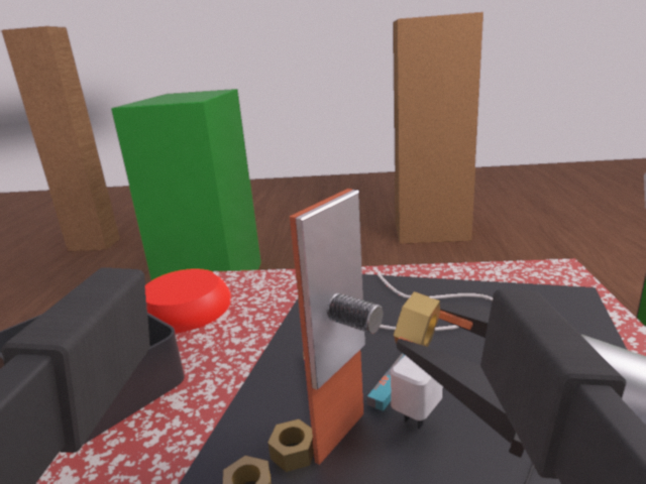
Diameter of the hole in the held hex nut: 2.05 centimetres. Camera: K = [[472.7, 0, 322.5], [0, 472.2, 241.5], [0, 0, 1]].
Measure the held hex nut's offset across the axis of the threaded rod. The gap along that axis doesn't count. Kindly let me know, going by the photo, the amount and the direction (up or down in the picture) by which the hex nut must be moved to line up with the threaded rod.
Down, 5.7 mm
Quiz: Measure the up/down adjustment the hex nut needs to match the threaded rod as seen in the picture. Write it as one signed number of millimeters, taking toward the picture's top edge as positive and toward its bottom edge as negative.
-5.7 mm
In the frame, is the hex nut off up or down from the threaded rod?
up
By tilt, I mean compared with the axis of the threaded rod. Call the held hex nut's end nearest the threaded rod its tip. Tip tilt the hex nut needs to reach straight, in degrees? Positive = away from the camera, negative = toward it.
+10°
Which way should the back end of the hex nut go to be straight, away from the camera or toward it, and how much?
Toward the camera, 10 degrees.
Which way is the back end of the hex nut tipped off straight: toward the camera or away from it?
The back end is tipped away from the camera.
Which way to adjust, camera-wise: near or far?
Near.
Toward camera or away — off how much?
3.2 mm away from the camera.
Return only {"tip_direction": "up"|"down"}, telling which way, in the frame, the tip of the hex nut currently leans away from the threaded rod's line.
{"tip_direction": "up"}
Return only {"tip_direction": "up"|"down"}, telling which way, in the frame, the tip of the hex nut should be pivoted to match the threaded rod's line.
{"tip_direction": "down"}
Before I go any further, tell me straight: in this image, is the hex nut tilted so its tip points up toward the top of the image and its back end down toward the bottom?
Yes
